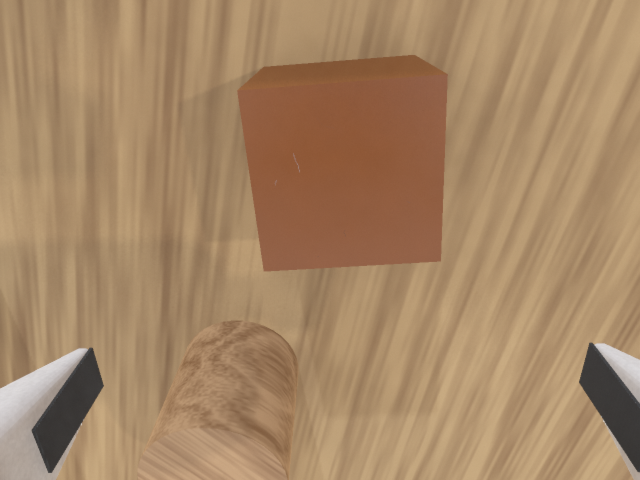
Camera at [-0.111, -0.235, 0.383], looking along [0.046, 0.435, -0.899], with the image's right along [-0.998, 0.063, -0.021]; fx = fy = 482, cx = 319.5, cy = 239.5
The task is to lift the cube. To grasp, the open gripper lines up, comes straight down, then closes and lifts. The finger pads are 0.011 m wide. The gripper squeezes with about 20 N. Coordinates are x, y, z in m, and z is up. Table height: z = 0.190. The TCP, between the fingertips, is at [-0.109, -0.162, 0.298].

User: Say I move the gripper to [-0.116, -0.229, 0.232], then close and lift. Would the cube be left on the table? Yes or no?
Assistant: Yes

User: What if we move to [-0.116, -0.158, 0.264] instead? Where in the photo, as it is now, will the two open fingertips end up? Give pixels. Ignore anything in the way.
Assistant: [175, 299] and [551, 294]
